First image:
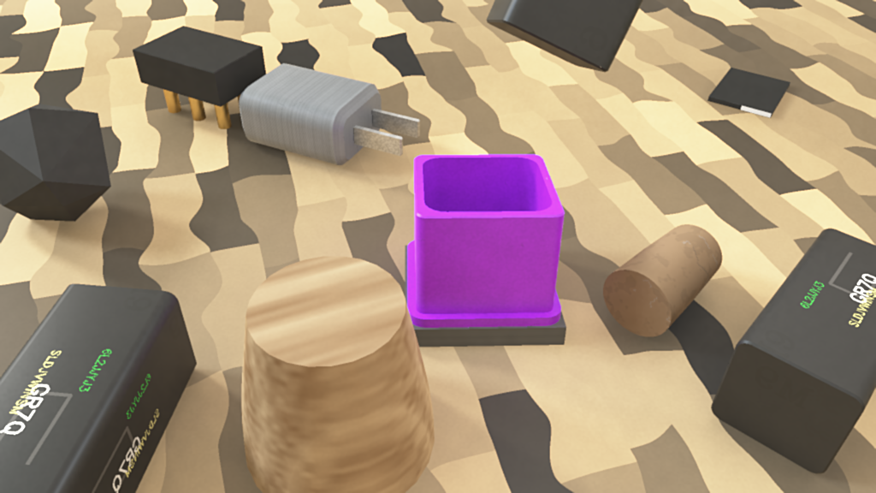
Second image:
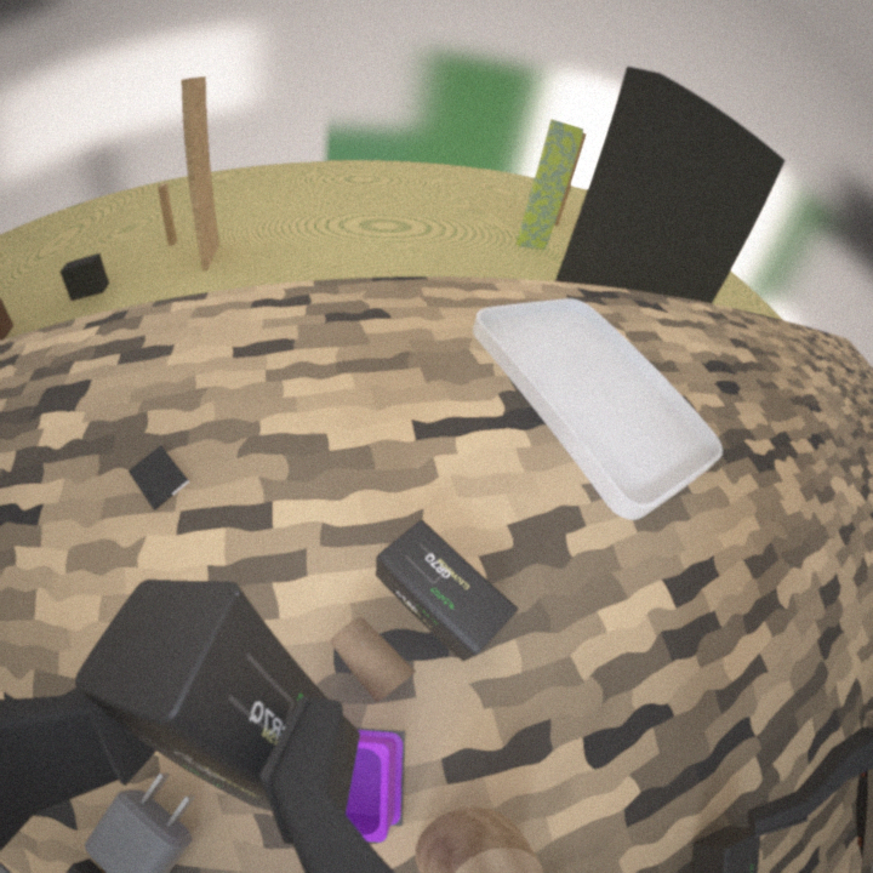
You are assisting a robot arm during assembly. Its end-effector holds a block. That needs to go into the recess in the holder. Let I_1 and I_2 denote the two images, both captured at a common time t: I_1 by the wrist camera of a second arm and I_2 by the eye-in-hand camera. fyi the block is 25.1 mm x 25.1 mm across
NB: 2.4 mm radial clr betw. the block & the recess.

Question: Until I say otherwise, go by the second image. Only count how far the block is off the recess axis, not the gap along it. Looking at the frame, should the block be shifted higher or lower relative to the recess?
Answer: Lower
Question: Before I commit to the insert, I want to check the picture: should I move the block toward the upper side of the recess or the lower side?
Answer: Move it toward the lower side in the picture.
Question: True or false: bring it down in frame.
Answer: True
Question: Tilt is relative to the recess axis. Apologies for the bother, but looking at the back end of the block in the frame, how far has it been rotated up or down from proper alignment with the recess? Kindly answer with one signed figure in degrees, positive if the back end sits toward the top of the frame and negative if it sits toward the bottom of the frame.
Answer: +24°
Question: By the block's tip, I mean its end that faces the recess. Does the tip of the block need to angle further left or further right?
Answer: Further left
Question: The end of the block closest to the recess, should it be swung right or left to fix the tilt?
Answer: It should be swung left.
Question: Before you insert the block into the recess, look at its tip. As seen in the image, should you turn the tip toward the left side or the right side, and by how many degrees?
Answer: The left side, 13 degrees
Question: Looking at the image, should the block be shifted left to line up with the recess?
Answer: Yes
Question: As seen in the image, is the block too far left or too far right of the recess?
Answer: Too far right
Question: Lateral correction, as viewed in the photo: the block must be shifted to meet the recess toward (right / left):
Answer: Left
